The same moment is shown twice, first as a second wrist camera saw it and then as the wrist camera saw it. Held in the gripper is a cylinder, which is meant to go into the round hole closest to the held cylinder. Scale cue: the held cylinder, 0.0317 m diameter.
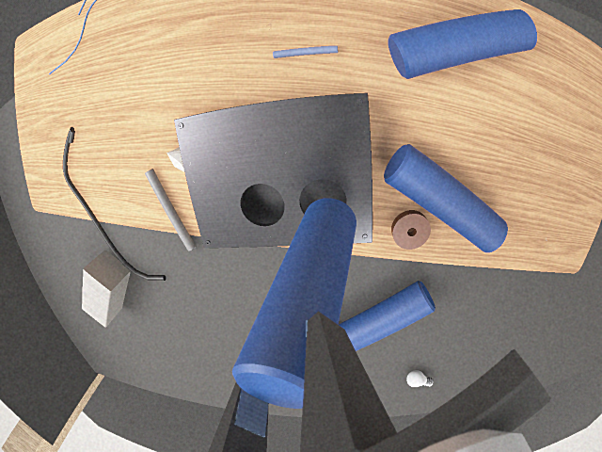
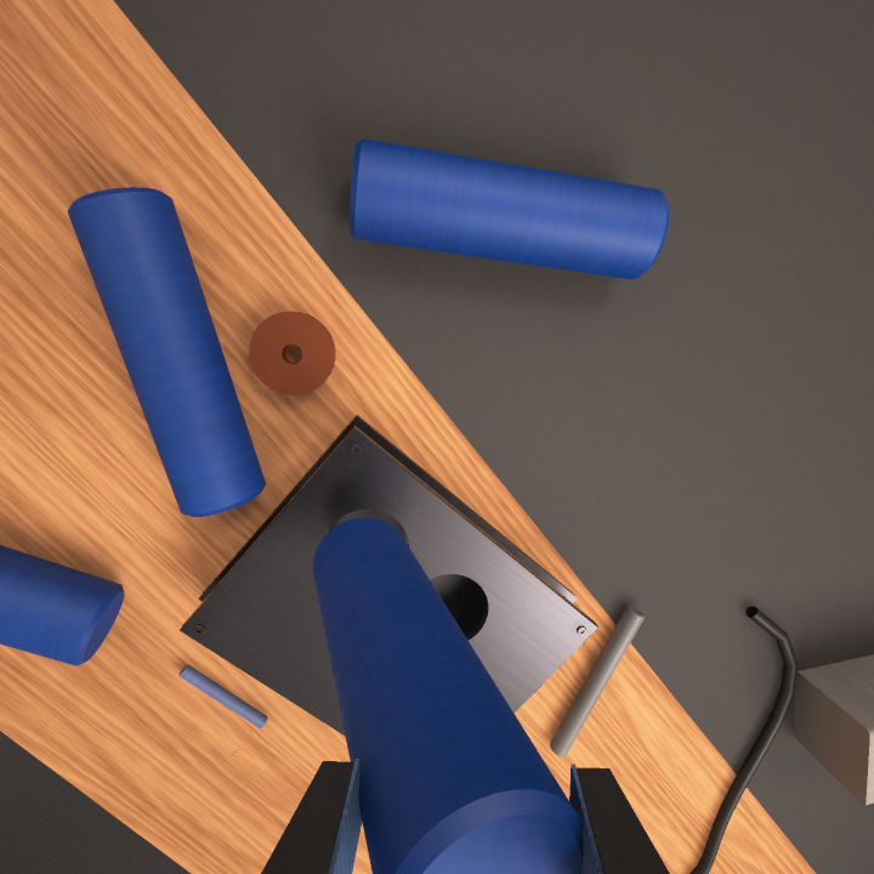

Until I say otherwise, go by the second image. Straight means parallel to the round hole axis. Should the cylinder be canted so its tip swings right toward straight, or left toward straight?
Right
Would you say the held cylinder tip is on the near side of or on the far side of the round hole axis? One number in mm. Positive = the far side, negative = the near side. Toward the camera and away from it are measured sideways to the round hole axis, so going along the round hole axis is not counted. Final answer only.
-6.2
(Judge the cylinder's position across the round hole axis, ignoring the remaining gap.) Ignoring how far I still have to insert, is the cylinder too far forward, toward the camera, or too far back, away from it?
It's too far forward.
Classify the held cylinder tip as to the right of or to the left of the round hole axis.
Left
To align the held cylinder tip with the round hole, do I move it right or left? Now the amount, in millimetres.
Right, 2.1 mm
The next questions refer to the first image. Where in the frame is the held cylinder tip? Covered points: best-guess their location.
(330, 219)
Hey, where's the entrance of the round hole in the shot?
(322, 202)
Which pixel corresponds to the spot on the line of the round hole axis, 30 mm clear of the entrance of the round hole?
(320, 220)
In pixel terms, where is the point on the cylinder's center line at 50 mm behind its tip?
(312, 276)
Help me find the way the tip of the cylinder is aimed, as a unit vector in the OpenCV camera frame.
[0.25, -0.55, 0.80]
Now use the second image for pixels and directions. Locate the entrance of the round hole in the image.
(366, 549)
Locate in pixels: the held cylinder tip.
(360, 559)
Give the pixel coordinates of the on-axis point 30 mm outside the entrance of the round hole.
(366, 589)
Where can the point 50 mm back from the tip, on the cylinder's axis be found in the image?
(396, 648)
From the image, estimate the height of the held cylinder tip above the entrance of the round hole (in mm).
21.6 mm
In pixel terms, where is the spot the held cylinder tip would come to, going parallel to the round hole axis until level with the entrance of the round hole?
(361, 533)
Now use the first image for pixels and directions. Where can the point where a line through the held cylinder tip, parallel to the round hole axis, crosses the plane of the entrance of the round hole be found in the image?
(331, 206)
